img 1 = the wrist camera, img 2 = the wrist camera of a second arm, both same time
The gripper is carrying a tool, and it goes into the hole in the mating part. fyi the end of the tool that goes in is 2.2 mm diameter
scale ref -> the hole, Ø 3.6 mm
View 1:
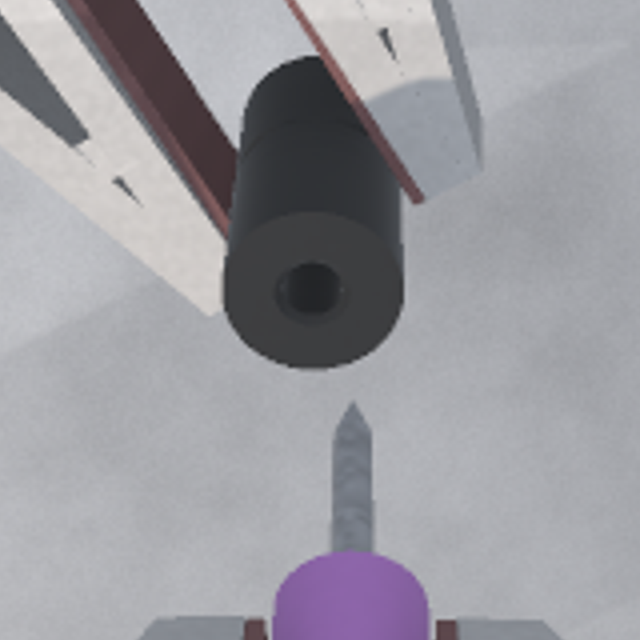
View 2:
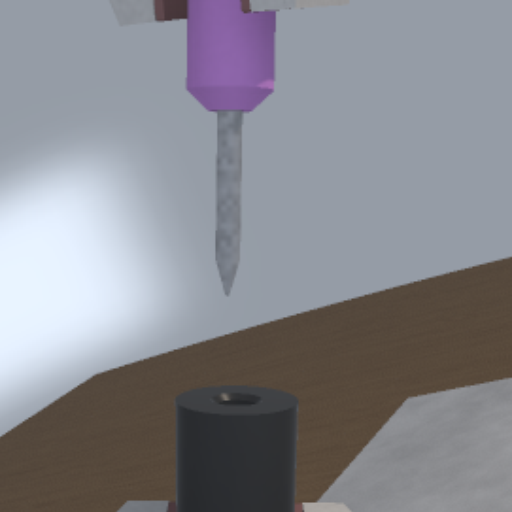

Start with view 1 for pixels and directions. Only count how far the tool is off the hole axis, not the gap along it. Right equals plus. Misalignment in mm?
2.5 mm
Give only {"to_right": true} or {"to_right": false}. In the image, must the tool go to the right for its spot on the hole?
{"to_right": false}
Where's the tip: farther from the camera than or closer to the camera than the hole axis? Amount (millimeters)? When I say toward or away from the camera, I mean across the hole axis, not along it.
Farther, 2.1 mm
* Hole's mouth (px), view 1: (312,292)
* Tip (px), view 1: (353,404)
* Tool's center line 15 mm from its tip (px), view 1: (351,569)
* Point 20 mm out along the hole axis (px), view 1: (303,490)
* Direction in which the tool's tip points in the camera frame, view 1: [-0.01, -0.64, 0.76]
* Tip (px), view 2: (227,295)
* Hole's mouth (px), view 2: (236,399)
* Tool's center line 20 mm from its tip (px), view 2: (230,71)
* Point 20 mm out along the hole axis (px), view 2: (240,169)
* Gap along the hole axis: 8.7 mm
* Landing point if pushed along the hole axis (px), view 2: (226,391)
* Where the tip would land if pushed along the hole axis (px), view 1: (354,324)
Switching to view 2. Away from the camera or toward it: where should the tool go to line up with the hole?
Toward it
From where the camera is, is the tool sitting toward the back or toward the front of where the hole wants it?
back
